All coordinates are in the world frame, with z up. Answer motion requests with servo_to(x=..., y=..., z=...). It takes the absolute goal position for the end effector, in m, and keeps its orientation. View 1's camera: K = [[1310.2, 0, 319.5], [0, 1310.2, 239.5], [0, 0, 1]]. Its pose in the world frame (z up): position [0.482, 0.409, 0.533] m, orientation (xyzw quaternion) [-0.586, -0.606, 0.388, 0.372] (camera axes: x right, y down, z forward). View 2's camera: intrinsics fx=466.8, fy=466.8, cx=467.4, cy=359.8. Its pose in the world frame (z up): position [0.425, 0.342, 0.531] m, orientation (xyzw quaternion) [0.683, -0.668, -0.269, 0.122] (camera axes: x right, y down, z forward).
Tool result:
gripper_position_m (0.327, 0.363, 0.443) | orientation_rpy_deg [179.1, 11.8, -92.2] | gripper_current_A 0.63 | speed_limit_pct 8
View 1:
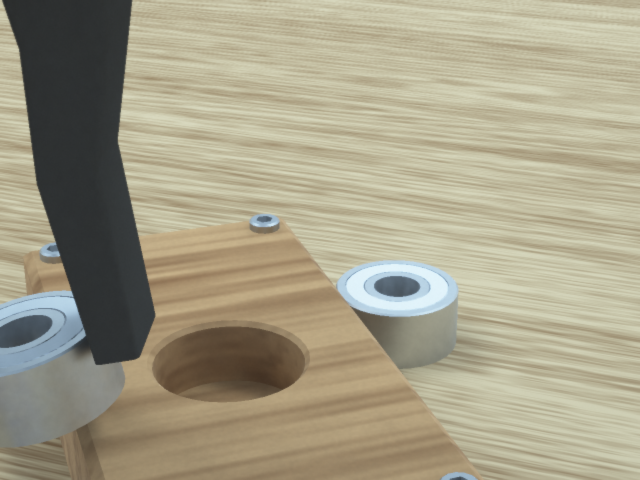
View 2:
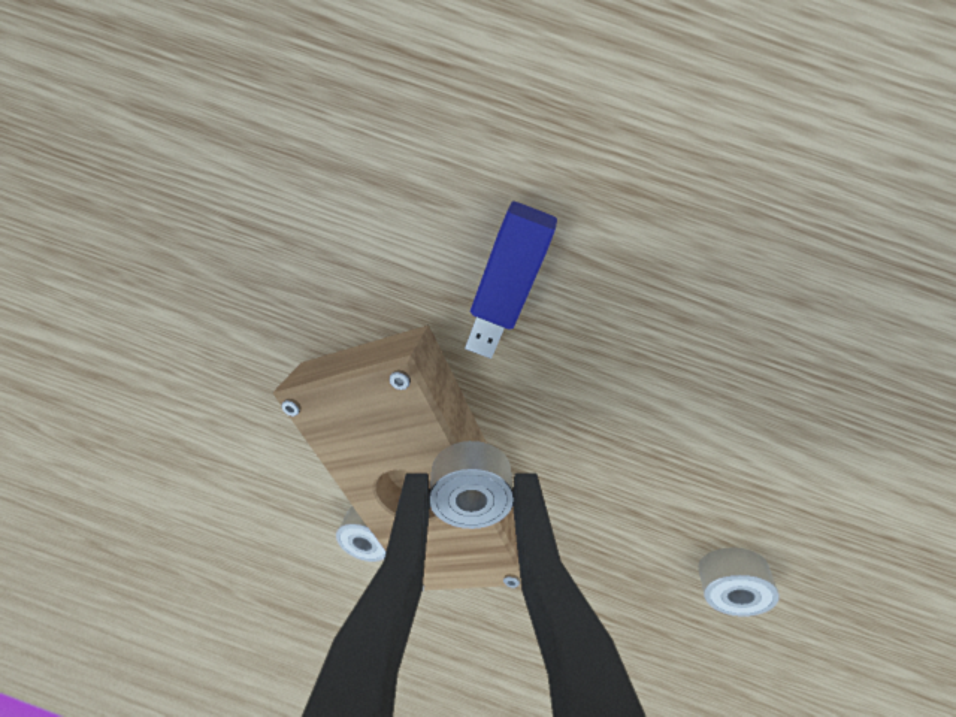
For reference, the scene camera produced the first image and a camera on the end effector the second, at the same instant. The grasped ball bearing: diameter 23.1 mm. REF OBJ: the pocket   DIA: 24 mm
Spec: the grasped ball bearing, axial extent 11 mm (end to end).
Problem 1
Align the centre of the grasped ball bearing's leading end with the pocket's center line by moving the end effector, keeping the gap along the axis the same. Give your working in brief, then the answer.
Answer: Now at (0.327, 0.363, 0.443)
Move by (-0.022, 0.023, 0.000)
x: 0.327 - 0.022 = 0.305
y: 0.363 + 0.023 = 0.386
z: 0.443 + 0.000 = 0.443
Answer: servo_to(x=0.305, y=0.386, z=0.443)
